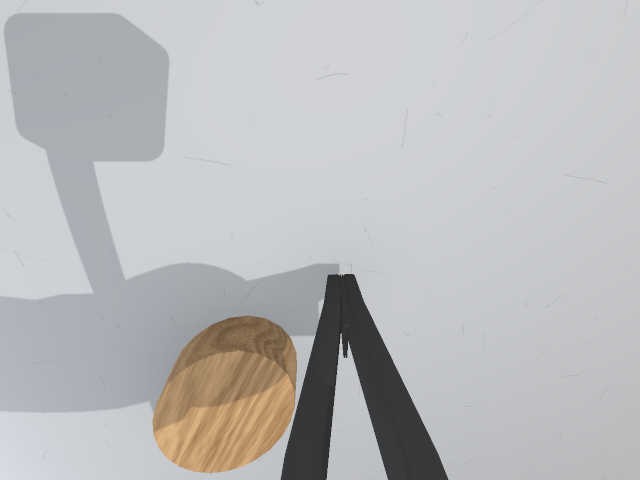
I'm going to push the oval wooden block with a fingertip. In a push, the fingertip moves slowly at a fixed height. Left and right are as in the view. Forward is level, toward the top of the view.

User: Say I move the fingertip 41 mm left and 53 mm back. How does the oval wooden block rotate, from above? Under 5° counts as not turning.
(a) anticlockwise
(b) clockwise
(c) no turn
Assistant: c

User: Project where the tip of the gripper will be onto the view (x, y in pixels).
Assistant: (261, 367)
